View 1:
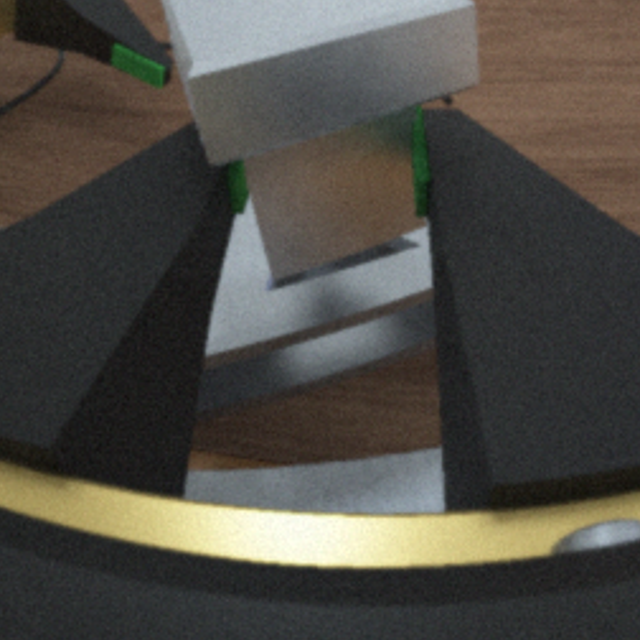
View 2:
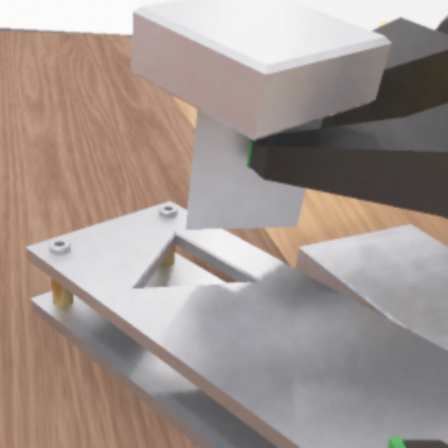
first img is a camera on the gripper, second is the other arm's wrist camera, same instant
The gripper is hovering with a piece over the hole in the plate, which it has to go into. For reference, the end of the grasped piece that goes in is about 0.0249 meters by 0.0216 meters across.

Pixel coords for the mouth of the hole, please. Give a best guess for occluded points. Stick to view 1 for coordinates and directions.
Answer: (328,240)
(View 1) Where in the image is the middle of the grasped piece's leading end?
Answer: (335,227)
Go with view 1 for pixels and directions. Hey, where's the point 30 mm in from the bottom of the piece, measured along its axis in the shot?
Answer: (305,54)
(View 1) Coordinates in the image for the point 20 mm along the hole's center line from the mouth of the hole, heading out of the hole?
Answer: (322,148)
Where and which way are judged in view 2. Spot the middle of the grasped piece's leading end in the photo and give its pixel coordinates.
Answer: (234,210)
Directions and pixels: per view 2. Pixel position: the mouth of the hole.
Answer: (190,265)
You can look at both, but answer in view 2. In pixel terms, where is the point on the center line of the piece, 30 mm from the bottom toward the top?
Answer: (255,71)
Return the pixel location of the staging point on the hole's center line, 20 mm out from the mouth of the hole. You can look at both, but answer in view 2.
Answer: (197,180)
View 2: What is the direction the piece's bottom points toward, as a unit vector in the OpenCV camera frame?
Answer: [-0.10, 0.72, 0.68]
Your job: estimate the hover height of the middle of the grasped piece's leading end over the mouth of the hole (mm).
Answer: 11.4 mm
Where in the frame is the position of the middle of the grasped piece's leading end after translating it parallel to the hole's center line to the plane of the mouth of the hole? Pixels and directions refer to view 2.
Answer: (228,256)
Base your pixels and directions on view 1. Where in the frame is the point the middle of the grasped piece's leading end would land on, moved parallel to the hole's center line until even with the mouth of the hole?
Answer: (338,278)
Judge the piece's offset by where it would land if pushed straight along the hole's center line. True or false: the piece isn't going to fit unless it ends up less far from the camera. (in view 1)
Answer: False
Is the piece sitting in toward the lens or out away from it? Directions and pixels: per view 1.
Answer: in
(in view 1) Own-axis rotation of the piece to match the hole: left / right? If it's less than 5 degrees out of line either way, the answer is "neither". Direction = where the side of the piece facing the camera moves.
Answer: neither
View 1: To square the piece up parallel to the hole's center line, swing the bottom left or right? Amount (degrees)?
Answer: left, 5 degrees
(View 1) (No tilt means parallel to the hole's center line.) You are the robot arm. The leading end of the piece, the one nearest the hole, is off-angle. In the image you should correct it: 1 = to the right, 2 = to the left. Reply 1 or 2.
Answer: 2
